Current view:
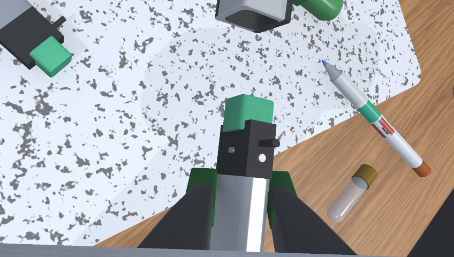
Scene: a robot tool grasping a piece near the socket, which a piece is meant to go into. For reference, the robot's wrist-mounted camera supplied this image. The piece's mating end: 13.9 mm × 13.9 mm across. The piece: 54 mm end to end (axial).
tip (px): [249, 100]
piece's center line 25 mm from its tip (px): [242, 169]
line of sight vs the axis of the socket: 71°
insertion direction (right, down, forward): [0.13, -0.99, 0.03]
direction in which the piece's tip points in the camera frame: [0.11, -0.98, 0.14]
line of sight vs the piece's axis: 77°
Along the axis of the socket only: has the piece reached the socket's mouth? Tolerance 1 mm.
no
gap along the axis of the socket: 29.3 mm
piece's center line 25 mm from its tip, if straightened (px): [240, 169]
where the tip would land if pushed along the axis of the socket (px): [260, 20]
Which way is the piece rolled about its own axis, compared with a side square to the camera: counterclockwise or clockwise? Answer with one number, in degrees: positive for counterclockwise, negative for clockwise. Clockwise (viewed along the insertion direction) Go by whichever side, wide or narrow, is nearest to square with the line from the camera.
-30
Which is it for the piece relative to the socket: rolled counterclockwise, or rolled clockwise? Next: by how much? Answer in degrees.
3° counterclockwise
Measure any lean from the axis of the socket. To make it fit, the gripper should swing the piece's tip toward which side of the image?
Right
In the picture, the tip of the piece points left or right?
left
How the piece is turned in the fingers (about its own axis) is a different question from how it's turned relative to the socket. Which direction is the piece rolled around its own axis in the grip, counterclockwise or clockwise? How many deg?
27° clockwise
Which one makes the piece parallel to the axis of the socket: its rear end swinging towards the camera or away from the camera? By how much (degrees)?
6° away
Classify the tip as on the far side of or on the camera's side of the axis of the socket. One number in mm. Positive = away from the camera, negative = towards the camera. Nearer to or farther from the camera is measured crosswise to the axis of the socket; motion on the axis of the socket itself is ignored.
-1.5
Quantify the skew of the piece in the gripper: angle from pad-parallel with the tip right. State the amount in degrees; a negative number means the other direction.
4
